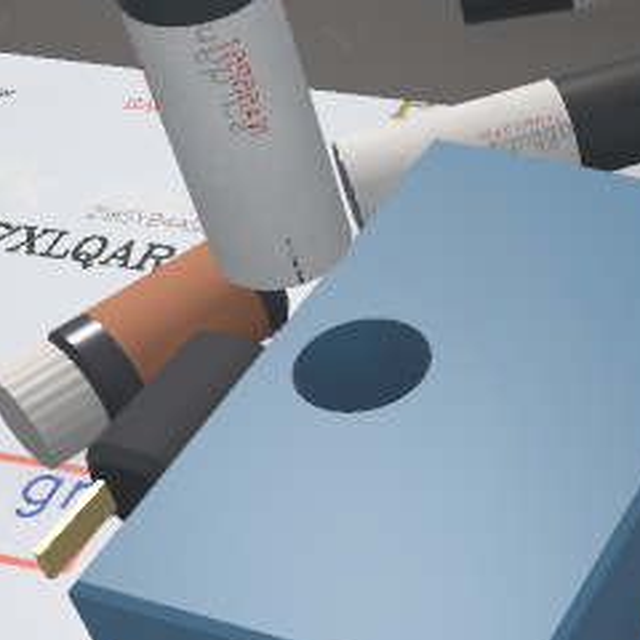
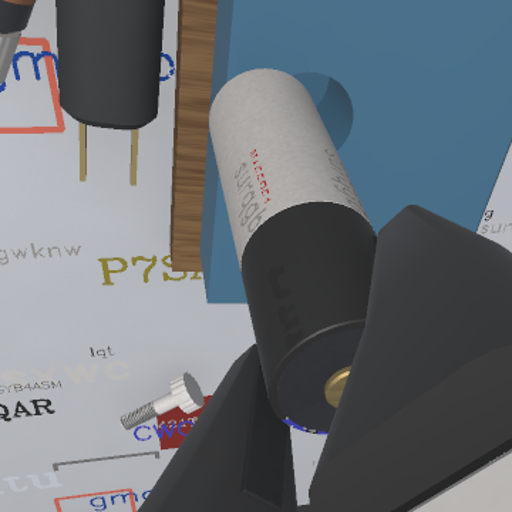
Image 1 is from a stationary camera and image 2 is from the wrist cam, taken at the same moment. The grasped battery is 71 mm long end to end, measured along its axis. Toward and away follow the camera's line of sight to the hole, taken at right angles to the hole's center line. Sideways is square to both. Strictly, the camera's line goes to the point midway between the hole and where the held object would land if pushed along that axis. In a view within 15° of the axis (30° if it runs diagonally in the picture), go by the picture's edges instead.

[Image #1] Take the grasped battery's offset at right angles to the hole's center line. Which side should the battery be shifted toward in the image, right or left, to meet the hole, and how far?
Right, 6 mm
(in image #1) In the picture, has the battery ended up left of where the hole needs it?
Yes
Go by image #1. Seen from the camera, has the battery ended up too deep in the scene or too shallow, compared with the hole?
Too deep
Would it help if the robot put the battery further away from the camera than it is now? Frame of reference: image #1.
No
